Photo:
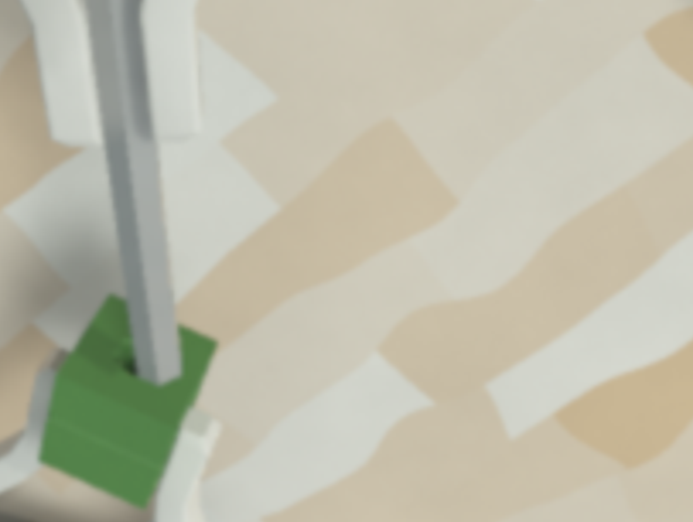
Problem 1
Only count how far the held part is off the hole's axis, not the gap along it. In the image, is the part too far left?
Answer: No
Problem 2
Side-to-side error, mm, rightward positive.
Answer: 3.5 mm
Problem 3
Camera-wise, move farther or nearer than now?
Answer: Farther
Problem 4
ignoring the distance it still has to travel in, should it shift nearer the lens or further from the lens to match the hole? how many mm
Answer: further from the lens, 6.3 mm
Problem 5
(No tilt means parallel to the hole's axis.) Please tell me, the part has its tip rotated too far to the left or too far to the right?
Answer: Too far to the right.
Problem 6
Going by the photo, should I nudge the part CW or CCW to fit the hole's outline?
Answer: Nudge it 19° CW.
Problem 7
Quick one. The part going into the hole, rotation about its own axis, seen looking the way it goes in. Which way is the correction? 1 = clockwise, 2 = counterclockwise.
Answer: 1
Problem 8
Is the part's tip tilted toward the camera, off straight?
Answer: No.
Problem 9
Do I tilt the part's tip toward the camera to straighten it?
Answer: Yes.
